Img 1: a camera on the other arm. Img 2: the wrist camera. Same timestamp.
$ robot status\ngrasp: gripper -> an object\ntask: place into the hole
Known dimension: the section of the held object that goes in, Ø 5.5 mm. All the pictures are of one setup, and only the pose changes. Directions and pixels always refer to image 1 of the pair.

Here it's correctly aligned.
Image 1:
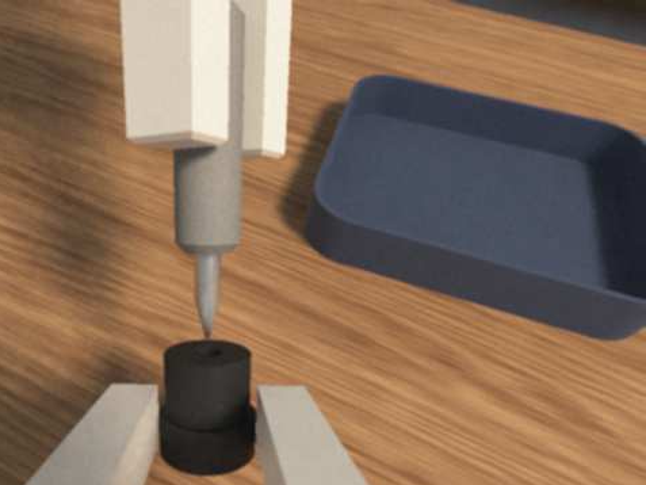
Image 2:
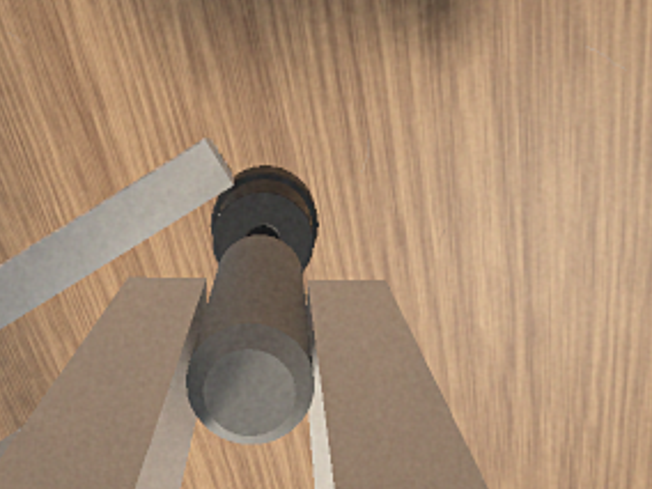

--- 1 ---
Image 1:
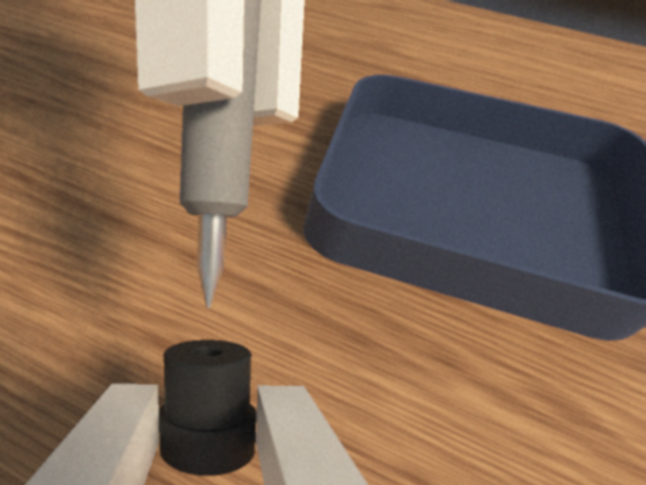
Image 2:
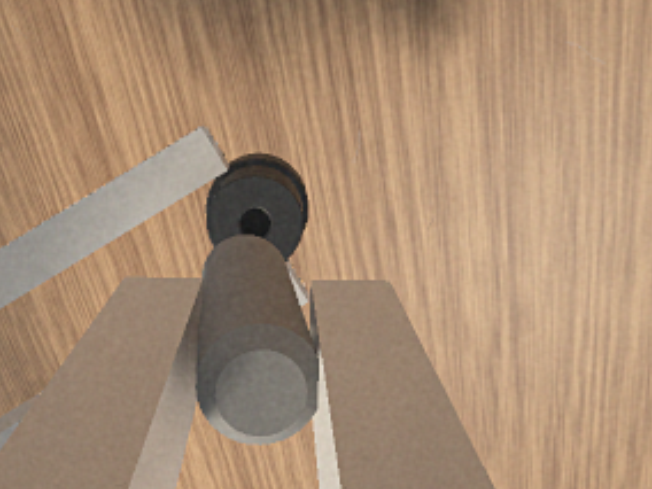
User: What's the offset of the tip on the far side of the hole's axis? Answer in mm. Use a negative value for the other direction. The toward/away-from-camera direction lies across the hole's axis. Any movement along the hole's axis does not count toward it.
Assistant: -2.9
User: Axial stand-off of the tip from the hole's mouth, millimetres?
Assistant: 10.3 mm

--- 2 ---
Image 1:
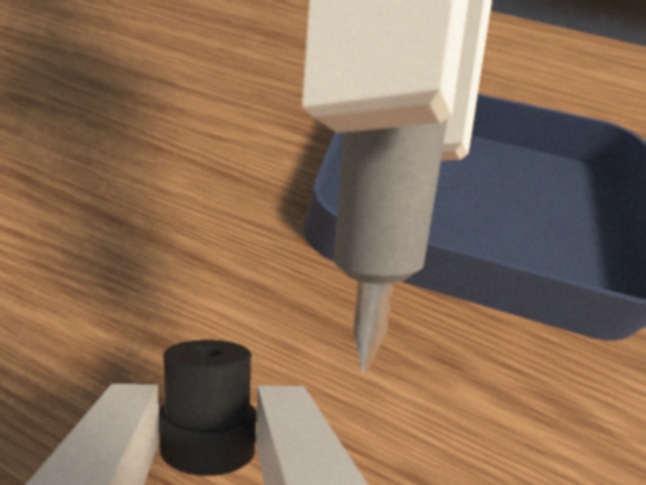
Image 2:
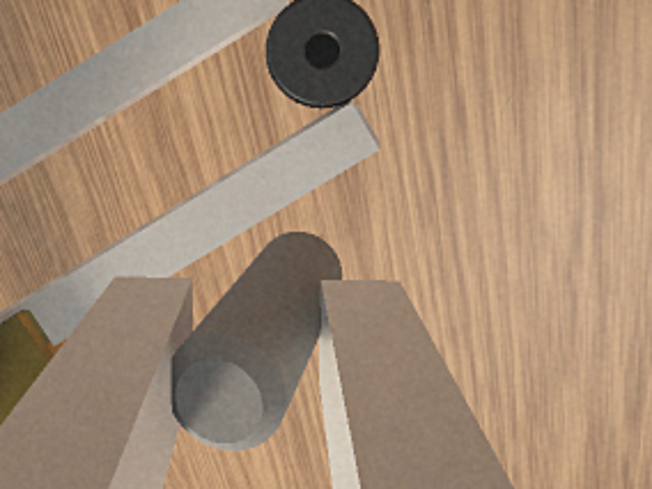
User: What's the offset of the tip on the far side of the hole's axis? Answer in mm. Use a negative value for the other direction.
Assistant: -12.8
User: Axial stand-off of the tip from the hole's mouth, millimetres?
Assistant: 1.8 mm

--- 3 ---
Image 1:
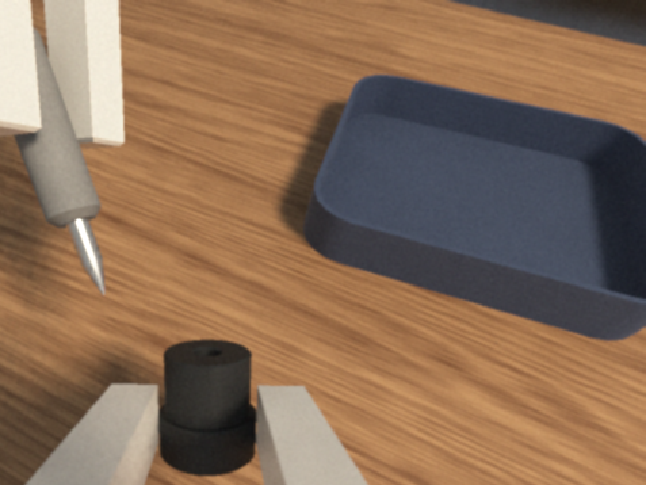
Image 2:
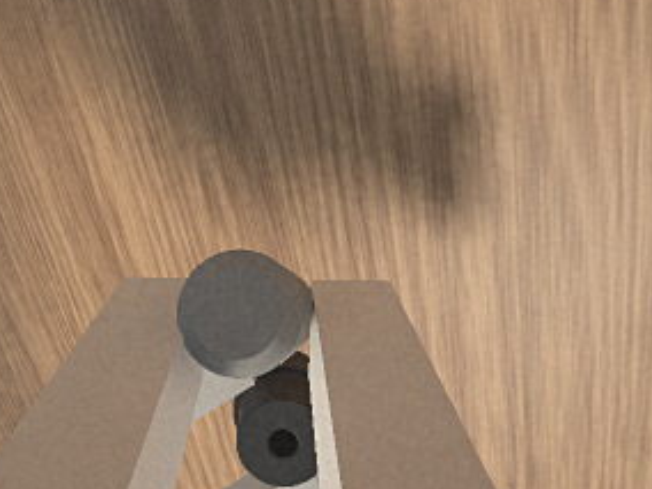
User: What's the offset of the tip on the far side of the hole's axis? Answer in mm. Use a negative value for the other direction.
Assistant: 20.1
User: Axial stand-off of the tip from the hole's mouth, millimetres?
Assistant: 9.3 mm
